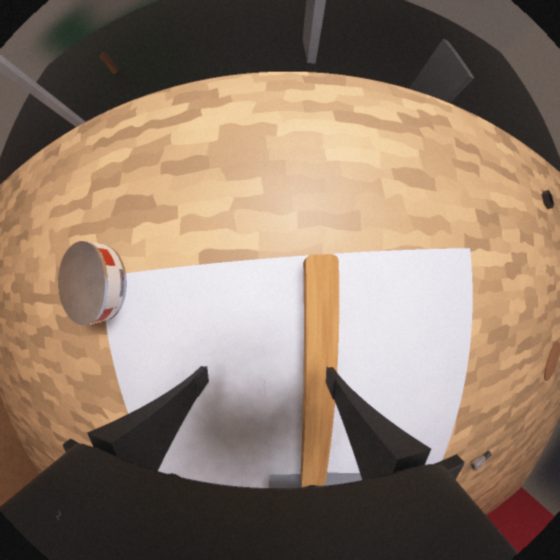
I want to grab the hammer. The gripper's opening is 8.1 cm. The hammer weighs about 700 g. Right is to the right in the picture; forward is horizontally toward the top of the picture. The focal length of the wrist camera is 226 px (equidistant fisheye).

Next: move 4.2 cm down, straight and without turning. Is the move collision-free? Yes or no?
No

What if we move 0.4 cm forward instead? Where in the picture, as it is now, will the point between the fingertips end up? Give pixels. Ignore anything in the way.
[266, 371]

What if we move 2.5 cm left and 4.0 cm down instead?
[239, 355]
